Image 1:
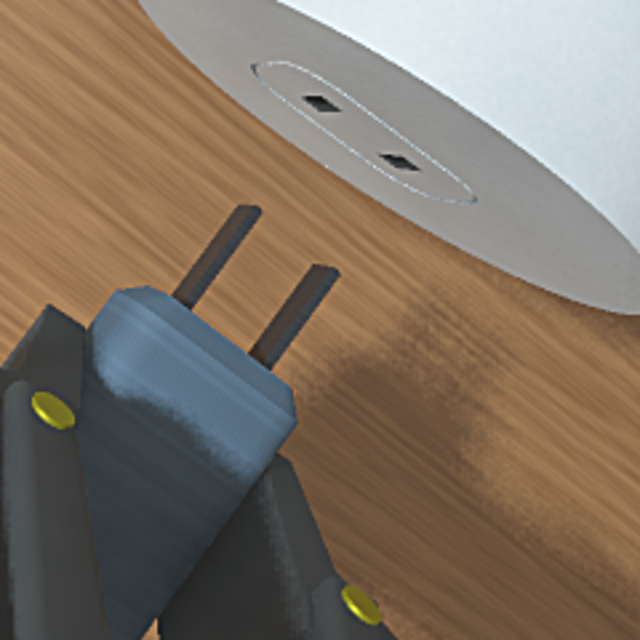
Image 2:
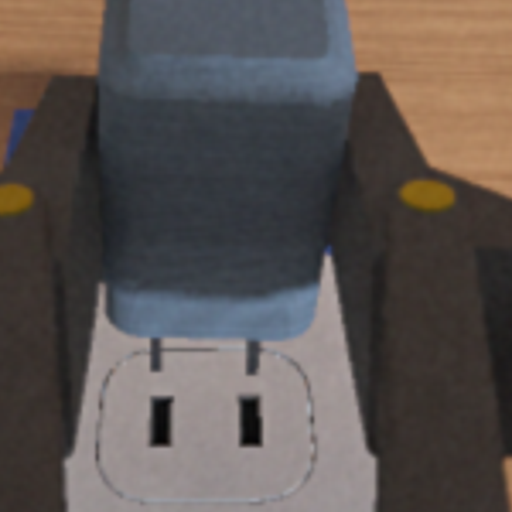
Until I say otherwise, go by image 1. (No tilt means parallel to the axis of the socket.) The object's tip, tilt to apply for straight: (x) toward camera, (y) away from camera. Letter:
x

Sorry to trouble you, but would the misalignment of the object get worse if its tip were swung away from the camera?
Yes

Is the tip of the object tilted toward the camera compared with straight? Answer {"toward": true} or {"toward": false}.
{"toward": false}

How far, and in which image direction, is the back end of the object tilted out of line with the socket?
2° to the left

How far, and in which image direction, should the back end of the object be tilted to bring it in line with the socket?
2° to the right

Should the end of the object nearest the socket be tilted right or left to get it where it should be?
left
